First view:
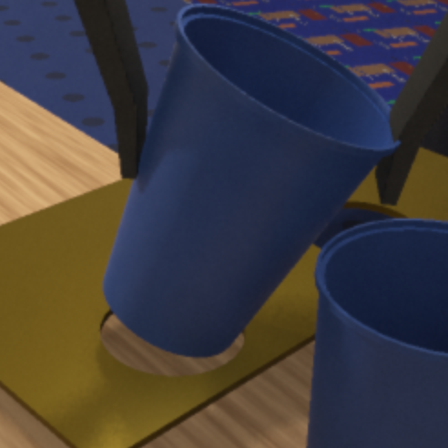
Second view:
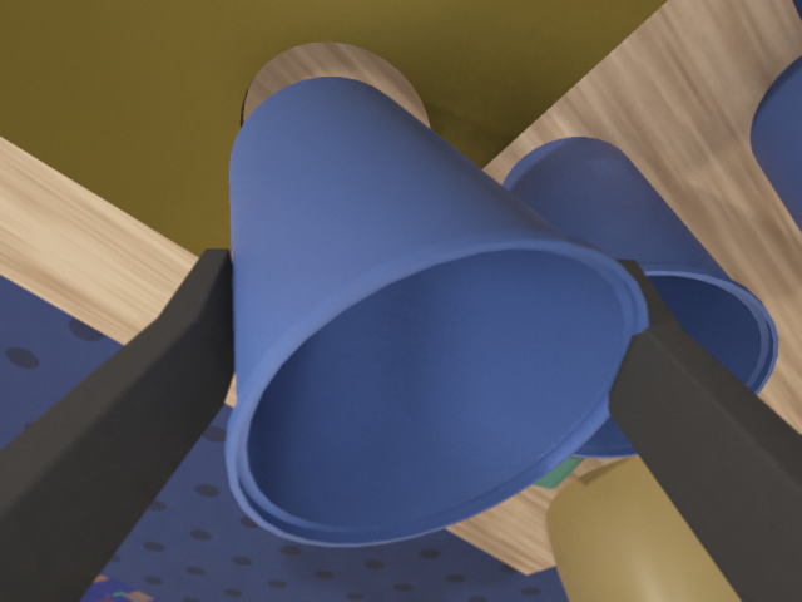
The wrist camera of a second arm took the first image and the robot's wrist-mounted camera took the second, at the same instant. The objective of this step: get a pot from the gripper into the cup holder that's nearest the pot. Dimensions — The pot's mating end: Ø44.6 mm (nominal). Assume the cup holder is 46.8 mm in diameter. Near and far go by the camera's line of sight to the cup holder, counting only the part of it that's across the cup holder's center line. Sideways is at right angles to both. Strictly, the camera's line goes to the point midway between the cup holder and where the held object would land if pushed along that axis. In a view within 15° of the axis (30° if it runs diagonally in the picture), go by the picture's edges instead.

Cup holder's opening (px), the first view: [172, 329]
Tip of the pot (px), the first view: [170, 305]
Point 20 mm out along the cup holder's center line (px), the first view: [174, 275]
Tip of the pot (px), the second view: [328, 173]
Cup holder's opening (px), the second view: [336, 142]
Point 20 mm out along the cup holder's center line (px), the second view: [324, 183]
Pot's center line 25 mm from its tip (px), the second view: [357, 231]
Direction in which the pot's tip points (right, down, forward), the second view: [-0.34, -0.63, 0.70]
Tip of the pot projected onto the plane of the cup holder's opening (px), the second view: [334, 152]
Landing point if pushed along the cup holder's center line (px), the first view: [169, 334]
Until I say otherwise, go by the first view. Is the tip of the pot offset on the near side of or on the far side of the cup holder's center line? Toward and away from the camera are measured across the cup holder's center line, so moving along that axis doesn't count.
Near side
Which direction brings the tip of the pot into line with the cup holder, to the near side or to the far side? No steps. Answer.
Far side
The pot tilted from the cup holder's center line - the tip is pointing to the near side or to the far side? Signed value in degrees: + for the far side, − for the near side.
2
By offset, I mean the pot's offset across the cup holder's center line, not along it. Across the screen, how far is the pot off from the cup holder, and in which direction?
0.8 mm to the left
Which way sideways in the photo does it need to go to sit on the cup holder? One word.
right
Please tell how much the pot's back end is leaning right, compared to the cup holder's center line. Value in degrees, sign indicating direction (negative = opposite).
22
